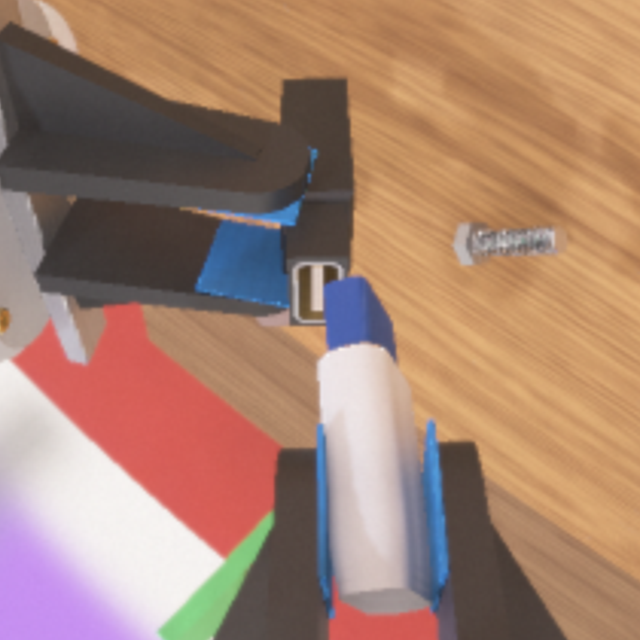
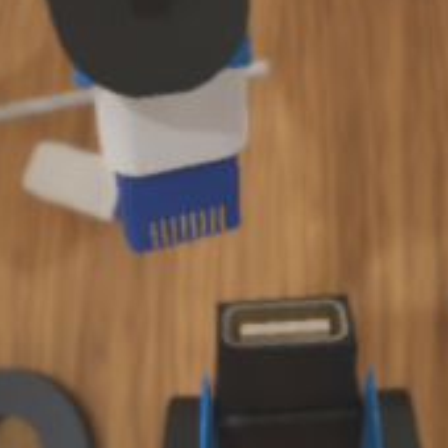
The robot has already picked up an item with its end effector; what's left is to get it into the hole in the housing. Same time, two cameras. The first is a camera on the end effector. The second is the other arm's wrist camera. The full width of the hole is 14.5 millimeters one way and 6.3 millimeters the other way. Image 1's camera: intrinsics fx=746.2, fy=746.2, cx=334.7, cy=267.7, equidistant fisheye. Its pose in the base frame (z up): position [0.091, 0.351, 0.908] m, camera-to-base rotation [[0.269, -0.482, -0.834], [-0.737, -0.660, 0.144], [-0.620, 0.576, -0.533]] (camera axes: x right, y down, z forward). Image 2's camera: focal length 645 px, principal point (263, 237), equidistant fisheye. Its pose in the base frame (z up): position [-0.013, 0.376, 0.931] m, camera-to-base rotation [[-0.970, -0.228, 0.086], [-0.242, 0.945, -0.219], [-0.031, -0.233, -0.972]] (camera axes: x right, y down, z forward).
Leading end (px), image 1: (359, 305)
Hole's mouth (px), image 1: (317, 293)
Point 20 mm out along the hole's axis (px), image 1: (320, 402)
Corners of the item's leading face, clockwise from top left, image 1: (319, 283), (363, 271), (395, 325), (355, 336)
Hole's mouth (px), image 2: (284, 322)
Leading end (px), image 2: (182, 229)
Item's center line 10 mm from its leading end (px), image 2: (176, 157)
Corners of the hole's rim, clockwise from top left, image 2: (228, 309), (337, 302), (344, 336), (228, 343)
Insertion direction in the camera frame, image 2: [0.04, 0.81, 0.59]
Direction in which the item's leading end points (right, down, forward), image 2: [0.00, 0.82, 0.57]
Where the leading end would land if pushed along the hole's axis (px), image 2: (192, 299)
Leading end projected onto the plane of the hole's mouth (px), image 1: (355, 242)

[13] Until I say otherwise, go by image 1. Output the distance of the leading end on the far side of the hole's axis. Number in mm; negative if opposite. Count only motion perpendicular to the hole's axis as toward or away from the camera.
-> -11.9

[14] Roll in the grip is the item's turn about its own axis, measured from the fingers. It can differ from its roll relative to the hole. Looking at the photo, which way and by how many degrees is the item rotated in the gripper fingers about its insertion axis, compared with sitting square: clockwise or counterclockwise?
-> counterclockwise, 18°

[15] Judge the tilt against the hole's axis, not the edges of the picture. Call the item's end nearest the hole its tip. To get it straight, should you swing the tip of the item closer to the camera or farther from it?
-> farther

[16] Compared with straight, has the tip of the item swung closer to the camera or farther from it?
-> closer

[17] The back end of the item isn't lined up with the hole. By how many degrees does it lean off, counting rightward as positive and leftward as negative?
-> +2°

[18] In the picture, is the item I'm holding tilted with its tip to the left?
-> Yes

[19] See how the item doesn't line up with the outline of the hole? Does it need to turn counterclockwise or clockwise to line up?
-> clockwise

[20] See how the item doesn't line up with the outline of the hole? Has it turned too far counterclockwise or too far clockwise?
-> counterclockwise

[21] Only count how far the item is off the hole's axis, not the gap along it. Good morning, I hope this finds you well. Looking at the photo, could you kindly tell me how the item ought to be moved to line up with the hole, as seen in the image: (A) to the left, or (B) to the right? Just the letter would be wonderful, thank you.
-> A

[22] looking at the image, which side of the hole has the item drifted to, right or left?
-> right

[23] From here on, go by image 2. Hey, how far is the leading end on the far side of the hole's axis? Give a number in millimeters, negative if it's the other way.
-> 6.1
